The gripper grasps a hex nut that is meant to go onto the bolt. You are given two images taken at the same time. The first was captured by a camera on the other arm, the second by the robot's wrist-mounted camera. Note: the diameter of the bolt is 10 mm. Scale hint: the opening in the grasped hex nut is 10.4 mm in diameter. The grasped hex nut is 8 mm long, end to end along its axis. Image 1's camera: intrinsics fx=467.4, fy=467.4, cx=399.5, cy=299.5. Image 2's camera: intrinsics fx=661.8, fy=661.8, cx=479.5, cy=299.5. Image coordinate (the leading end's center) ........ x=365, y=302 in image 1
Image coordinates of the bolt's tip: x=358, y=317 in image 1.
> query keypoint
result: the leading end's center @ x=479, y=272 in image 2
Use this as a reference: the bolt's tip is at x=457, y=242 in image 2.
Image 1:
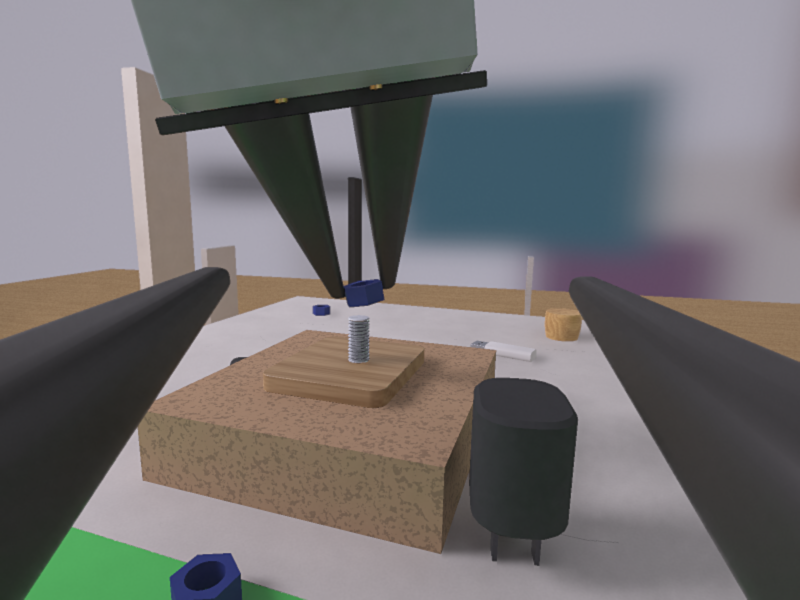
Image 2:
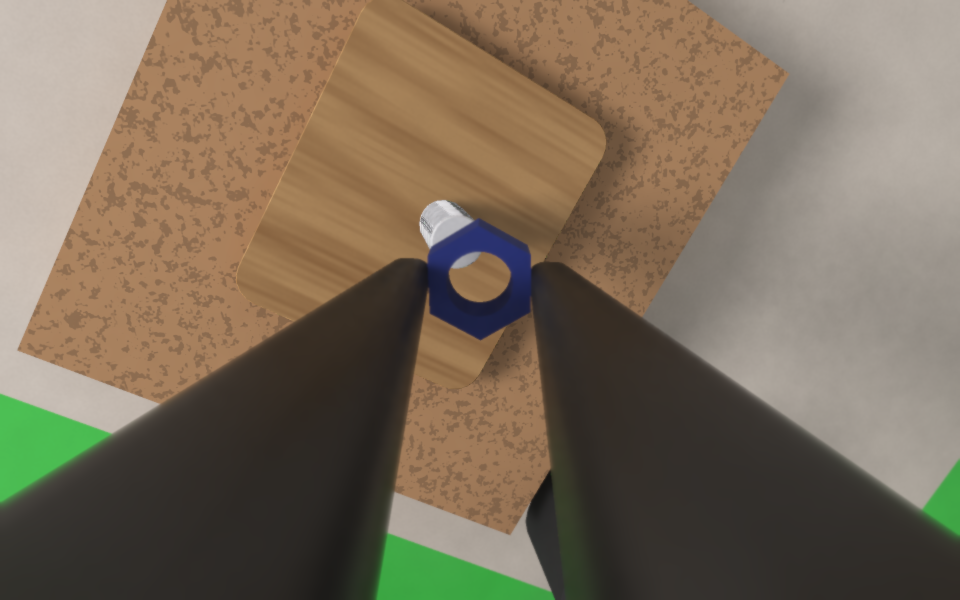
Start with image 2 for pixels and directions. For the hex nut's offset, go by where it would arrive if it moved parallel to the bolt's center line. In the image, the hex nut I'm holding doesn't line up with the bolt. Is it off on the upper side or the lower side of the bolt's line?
lower

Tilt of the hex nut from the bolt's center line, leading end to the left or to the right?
Right

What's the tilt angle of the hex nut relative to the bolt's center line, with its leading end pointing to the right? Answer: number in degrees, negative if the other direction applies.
11

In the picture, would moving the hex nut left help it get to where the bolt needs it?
Yes

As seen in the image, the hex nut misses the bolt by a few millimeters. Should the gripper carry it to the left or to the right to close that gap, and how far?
To the left, 3 mm
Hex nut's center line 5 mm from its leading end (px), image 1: x=363, y=291
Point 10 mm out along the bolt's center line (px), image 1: x=358, y=295
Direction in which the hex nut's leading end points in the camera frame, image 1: [0.17, 0.96, 0.20]
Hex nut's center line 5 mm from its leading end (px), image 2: x=479, y=279
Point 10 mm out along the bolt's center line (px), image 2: x=466, y=254
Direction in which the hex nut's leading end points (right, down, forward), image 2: [0.01, -0.27, 0.96]
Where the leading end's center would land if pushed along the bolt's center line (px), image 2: x=472, y=261
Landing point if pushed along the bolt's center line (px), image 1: x=365, y=319
